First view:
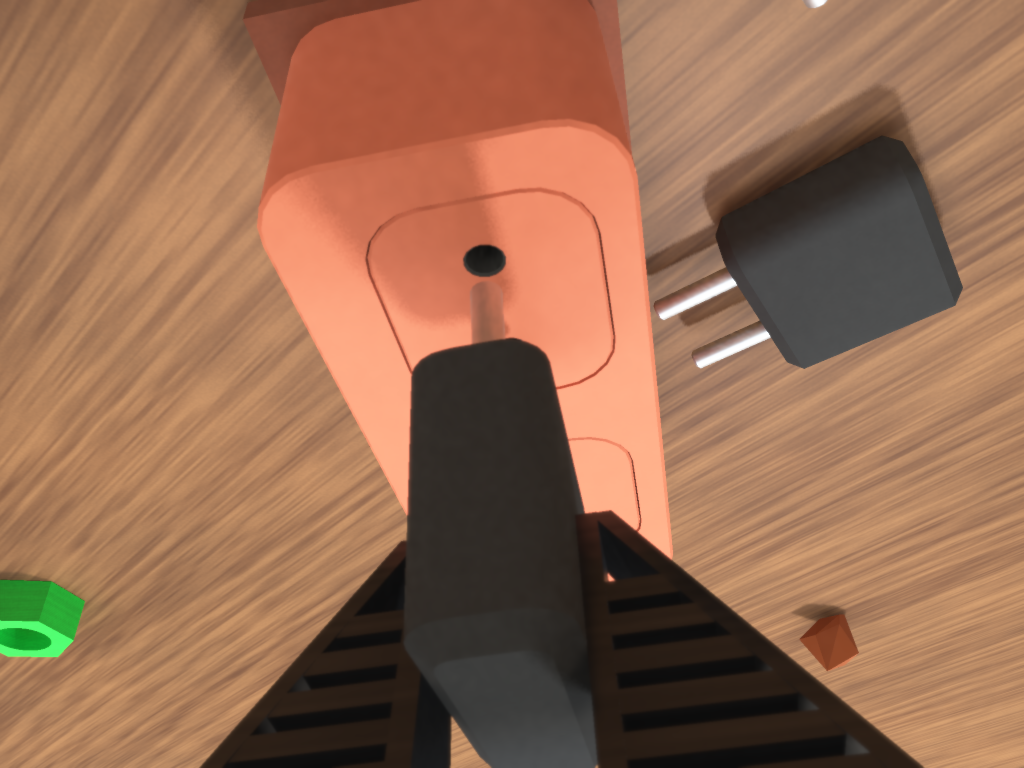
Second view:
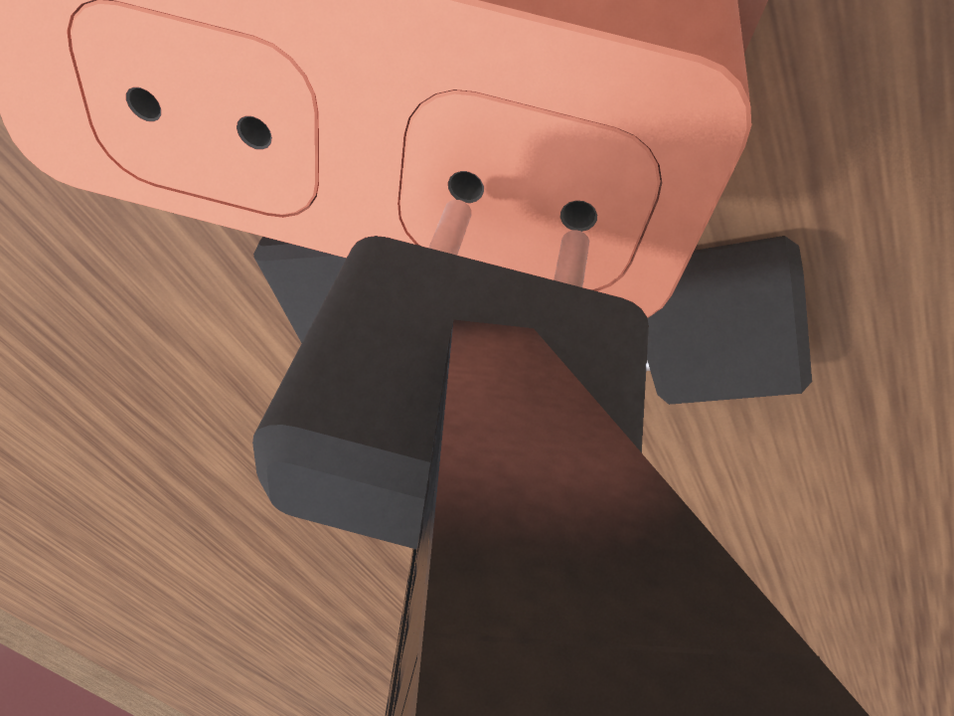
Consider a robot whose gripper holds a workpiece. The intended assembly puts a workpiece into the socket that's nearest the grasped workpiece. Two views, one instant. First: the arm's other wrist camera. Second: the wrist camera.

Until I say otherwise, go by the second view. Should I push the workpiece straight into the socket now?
Yes. It's lined up and straight, so guide it straight in.
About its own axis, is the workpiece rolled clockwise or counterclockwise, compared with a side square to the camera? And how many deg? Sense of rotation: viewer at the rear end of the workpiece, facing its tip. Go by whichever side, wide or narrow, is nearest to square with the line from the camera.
Counterclockwise, 1°
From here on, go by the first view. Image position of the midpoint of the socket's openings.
[498, 308]
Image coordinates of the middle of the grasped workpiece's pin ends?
[499, 338]
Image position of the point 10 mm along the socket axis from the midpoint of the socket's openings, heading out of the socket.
[501, 358]
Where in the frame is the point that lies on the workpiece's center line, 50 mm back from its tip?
[521, 680]
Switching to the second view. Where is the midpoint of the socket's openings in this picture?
[522, 201]
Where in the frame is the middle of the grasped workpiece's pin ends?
[517, 224]
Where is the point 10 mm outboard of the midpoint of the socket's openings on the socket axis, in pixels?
[511, 238]
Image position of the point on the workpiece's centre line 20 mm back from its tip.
[493, 309]
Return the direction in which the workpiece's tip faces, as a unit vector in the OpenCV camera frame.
[0.20, -0.71, 0.67]
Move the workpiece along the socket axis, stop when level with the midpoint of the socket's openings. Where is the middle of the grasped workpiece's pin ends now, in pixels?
[523, 202]
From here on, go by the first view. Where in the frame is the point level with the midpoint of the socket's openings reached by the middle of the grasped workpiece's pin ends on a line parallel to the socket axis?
[497, 307]
